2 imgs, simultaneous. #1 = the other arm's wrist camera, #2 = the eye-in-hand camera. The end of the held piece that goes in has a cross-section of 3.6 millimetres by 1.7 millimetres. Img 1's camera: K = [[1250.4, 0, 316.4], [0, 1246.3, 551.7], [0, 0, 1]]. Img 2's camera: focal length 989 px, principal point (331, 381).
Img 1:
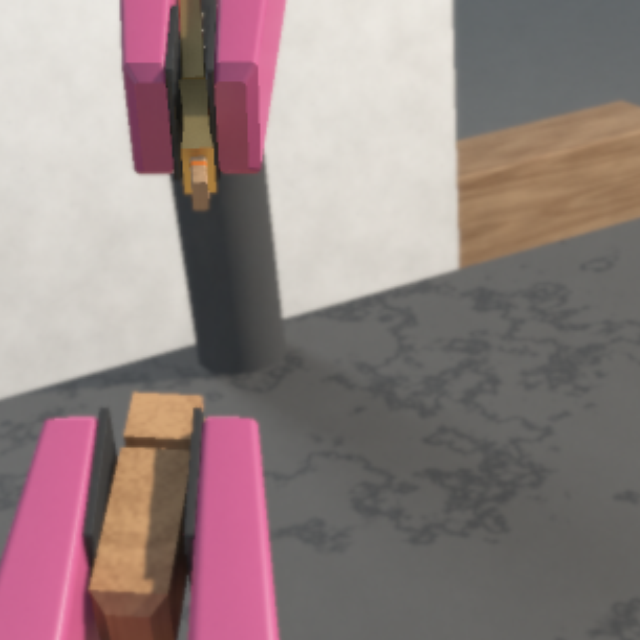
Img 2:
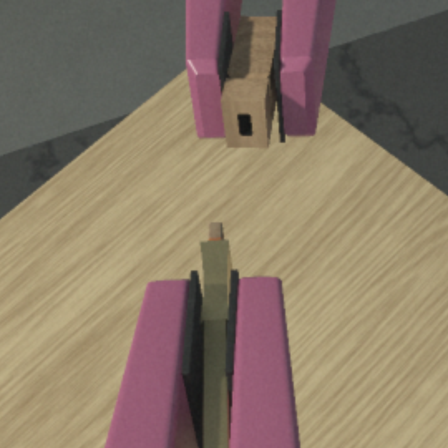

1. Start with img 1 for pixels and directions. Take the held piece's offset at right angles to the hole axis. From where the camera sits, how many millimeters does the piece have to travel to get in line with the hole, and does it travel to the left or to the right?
1.6 mm, to the right
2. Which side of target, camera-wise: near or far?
Near.
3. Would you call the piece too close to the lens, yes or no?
Yes
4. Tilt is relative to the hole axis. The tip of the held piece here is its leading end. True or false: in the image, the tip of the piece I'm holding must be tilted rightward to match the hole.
False
